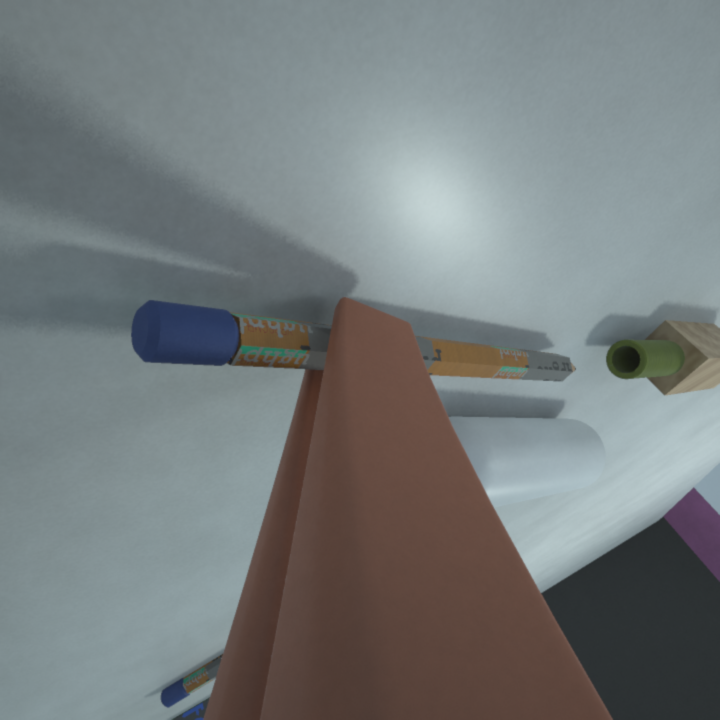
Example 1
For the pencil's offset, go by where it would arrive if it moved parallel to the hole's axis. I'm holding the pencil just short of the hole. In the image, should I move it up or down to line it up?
up
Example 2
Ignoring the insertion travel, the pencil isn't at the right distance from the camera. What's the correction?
Bring it closer to the camera.
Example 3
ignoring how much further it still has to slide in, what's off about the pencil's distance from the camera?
it's too far
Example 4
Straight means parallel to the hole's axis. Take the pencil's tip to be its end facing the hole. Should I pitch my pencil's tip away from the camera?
No.
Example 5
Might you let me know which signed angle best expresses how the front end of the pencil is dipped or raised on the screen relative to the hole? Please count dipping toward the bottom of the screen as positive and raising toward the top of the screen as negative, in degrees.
+4°
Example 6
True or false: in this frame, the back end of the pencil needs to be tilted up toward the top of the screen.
False
